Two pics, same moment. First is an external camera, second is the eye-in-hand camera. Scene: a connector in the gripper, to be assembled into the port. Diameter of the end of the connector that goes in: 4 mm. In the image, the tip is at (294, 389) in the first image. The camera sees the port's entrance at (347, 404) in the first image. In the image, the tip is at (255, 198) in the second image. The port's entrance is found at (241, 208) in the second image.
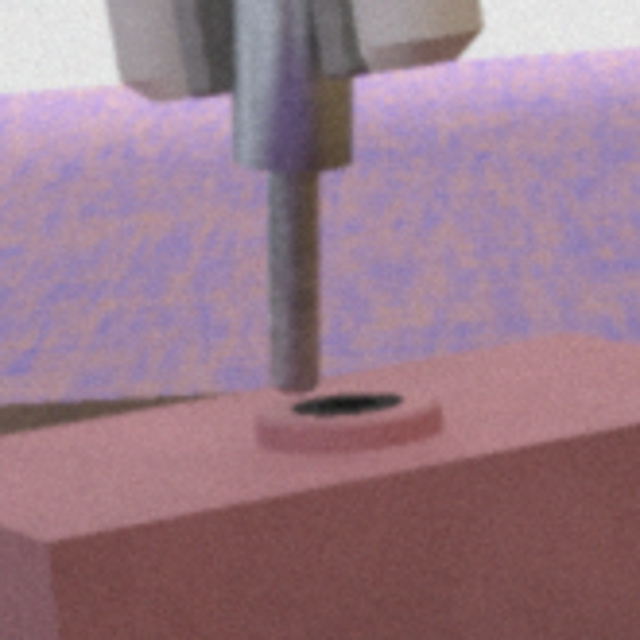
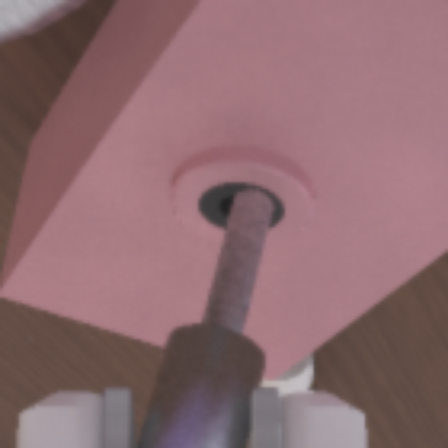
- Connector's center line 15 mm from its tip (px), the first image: (293, 199)
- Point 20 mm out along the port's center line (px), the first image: (323, 150)
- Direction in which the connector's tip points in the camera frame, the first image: [-0.04, 0.92, 0.40]
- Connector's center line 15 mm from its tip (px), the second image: (223, 324)
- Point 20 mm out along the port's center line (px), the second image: (224, 378)
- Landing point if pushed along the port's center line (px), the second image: (256, 181)
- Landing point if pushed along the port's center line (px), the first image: (297, 416)
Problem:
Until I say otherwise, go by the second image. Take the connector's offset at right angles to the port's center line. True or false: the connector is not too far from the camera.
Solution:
True
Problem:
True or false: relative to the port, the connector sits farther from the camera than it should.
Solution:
False
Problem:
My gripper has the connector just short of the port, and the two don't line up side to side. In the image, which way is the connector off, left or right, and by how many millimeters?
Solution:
Right, 1 mm
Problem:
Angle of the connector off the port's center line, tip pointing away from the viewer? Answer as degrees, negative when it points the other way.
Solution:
1
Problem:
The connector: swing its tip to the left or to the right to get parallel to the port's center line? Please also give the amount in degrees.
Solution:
7 degrees left
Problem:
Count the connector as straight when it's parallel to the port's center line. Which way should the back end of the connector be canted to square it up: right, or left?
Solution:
It should be canted right.
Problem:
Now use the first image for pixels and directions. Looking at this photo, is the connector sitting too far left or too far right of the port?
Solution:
It's sitting too far left.
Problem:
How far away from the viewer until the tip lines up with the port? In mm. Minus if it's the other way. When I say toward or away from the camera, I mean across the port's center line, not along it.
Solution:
3
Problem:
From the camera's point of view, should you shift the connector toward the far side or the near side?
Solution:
The far side
